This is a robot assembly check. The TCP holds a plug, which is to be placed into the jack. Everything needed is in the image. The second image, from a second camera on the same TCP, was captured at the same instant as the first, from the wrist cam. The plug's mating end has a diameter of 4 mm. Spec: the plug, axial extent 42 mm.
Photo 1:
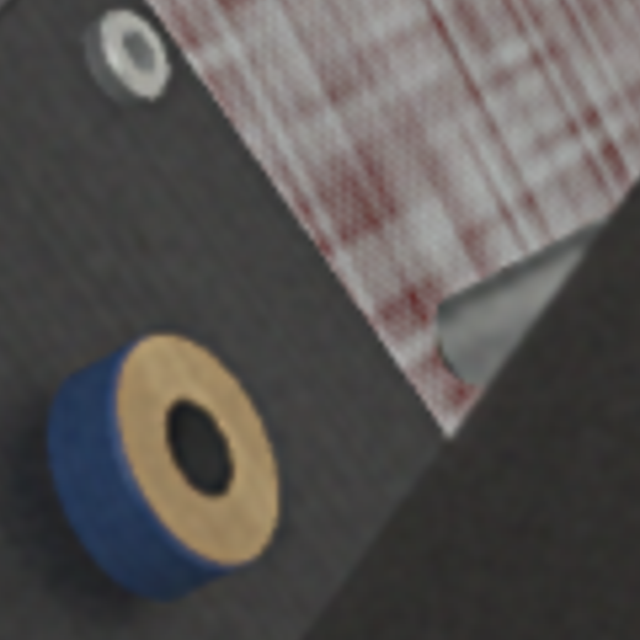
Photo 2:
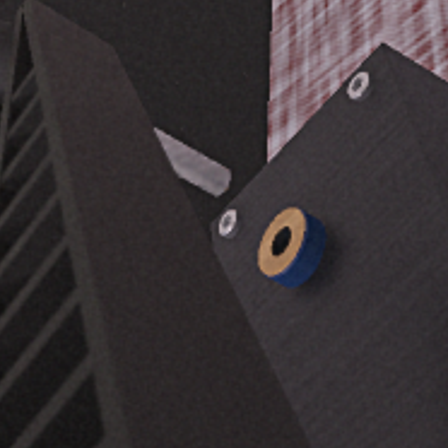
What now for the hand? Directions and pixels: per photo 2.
Shift the plug 3 mm down in the image and 1 mm toward the camera. Then guide it straight in.
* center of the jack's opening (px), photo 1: [198, 448]
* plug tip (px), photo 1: [454, 348]
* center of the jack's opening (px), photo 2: [281, 241]
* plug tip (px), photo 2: [225, 184]
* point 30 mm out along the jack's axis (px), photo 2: [98, 140]
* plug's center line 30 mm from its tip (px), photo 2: [38, 80]
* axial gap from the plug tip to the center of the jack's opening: 11 mm
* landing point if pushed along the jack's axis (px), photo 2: [287, 219]
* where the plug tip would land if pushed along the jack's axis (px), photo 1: [247, 454]
